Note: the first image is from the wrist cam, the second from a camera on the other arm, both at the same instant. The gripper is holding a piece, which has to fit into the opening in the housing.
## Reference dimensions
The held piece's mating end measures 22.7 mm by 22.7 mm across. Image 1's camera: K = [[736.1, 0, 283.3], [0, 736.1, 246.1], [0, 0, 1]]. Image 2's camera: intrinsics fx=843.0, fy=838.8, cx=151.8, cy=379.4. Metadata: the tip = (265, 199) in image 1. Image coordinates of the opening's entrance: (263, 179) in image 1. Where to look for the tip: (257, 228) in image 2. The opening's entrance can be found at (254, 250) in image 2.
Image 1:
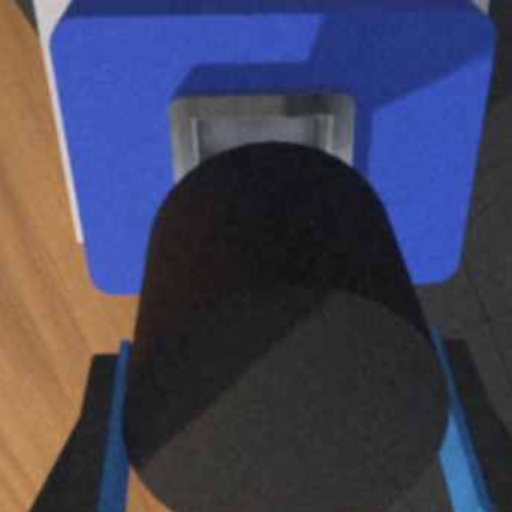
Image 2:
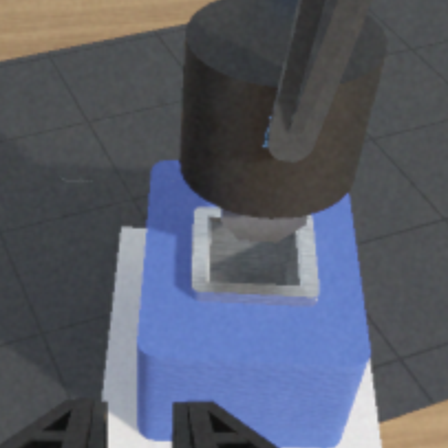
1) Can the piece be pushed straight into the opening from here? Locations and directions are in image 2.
Yes. It's lined up and straight, so guide it straight in.

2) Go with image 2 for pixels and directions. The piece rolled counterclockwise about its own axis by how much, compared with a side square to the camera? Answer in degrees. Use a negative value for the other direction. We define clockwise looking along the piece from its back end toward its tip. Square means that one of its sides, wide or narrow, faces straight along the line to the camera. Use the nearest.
+7
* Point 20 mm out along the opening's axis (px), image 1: (268, 231)
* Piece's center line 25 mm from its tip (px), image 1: (272, 274)
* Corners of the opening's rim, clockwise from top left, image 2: (210, 218), (296, 222), (300, 283), (209, 279)
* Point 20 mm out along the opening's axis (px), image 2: (262, 197)
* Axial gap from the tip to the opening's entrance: 8.4 mm
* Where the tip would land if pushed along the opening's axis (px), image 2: (254, 250)
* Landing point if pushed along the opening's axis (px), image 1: (263, 179)
